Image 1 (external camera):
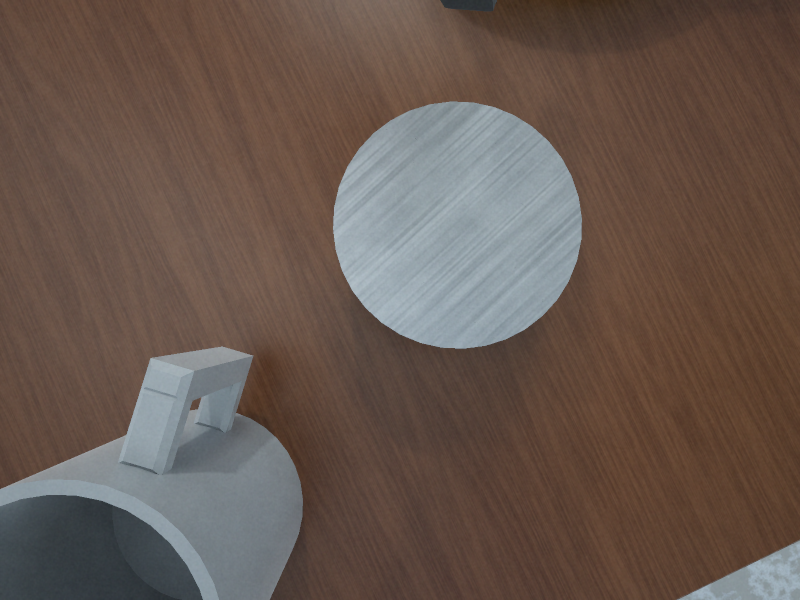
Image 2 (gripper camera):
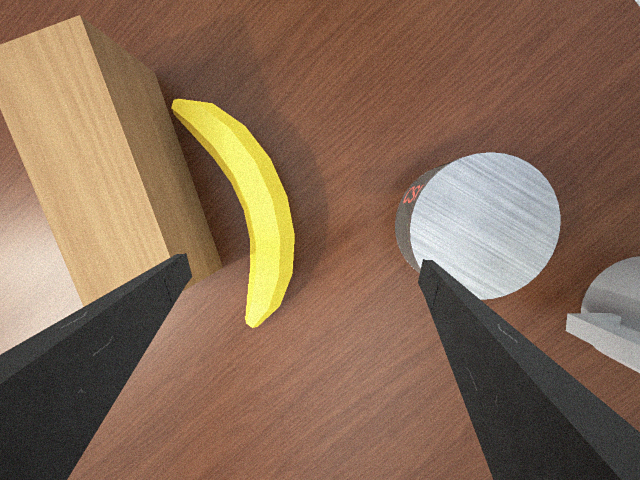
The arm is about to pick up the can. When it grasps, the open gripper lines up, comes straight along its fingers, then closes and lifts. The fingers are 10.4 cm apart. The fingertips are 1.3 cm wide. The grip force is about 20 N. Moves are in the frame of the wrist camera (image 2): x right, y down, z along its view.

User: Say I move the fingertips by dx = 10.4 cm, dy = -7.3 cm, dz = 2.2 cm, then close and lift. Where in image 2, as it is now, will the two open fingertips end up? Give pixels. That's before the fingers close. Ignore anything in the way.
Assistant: (402, 126) and (600, 128)

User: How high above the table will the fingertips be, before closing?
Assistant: 3.9 cm

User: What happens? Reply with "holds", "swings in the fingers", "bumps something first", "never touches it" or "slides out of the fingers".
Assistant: never touches it

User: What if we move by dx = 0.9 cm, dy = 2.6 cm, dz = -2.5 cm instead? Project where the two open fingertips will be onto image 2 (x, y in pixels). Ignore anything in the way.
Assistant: (179, 344) and (471, 353)

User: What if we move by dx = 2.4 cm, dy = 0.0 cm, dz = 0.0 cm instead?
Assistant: (242, 265) and (474, 270)

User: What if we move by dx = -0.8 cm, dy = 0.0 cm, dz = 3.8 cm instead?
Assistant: (207, 259) and (382, 263)

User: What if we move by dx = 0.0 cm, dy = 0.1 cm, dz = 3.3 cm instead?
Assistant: (217, 261) and (398, 266)
